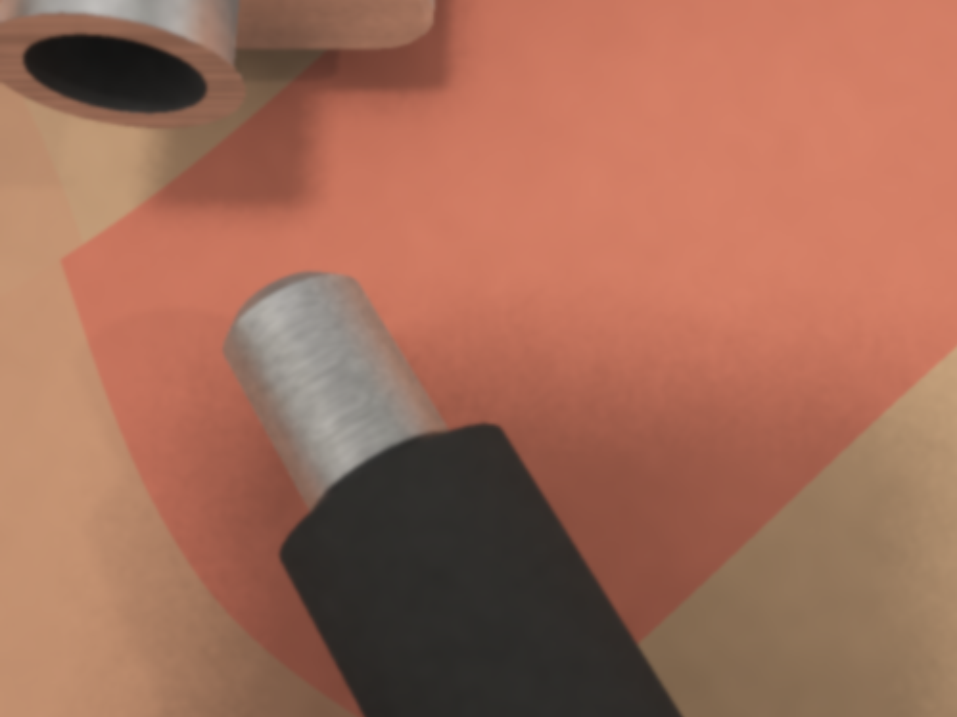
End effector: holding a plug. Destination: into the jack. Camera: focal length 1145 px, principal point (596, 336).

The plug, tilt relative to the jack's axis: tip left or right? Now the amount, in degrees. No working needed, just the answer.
28.1° left
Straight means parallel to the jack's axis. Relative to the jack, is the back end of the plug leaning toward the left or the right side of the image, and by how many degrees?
Toward the right side, 28.1 degrees
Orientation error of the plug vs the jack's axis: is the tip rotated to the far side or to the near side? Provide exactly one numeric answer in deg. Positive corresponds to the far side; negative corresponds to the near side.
17.4
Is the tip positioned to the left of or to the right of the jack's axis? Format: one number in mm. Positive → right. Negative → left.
10.1
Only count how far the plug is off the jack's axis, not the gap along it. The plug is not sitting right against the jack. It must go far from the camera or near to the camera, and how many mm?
Near to the camera, by 5.8 mm.
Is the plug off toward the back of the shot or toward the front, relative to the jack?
Toward the back
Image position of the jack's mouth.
(117, 75)
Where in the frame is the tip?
(283, 303)
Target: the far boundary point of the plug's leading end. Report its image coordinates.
(285, 327)
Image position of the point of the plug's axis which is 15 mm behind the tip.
(404, 510)
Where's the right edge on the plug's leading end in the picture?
(330, 287)
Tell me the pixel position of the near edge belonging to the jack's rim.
(113, 35)
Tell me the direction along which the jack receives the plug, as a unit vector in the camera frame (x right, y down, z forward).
[0.00, -0.97, 0.25]
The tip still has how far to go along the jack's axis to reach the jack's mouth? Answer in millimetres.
10.6 mm
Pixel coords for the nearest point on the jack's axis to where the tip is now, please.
(97, 258)
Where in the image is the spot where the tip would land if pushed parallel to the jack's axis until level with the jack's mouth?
(294, 141)
